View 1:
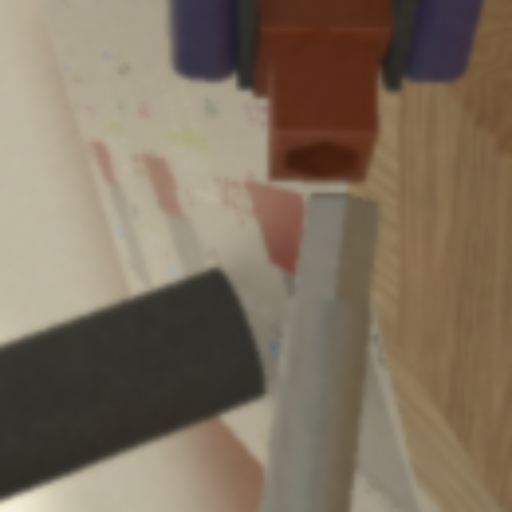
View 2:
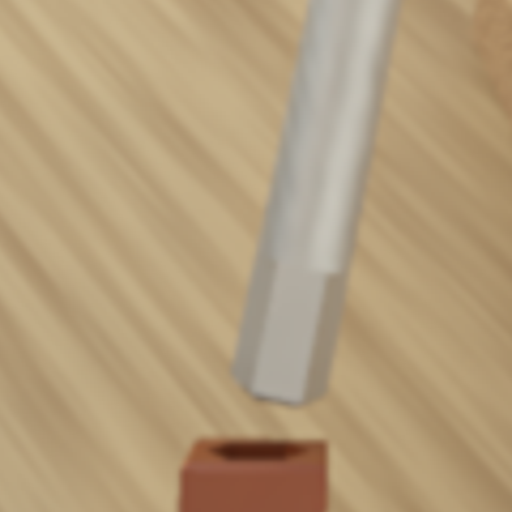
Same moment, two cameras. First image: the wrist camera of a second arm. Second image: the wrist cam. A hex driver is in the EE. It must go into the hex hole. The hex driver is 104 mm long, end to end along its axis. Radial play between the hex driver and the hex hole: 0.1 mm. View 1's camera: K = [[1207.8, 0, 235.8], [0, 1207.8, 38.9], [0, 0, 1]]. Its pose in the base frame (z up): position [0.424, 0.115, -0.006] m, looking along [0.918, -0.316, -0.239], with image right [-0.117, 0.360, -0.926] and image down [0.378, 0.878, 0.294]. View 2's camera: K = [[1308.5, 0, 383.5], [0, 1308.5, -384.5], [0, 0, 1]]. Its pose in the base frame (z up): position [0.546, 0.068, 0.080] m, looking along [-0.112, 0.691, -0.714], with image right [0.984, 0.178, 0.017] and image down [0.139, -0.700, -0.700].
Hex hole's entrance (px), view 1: (321, 160)
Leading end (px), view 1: (343, 201)
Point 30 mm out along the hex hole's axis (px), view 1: (332, 487)
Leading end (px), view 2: (277, 390)
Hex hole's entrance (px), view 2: (258, 450)
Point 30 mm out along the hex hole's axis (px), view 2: (276, 41)
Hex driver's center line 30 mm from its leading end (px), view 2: (354, 5)
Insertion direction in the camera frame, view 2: [-0.01, 0.93, -0.38]
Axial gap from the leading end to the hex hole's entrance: 4 mm
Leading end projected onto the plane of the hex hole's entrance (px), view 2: (275, 444)
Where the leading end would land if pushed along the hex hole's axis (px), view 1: (341, 166)

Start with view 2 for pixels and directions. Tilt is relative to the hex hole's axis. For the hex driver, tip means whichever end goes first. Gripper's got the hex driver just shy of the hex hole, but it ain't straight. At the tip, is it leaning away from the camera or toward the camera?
Away

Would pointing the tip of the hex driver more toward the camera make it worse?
No

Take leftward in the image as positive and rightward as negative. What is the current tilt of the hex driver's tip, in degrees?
10°

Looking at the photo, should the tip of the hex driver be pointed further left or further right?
It should be pointed further right.

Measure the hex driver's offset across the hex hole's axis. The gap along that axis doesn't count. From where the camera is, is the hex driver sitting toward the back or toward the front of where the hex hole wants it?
back

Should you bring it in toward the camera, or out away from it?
In toward the camera

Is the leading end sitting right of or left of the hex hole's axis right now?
Right

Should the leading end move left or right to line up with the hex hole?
Left

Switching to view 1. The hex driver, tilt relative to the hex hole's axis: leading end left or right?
Right
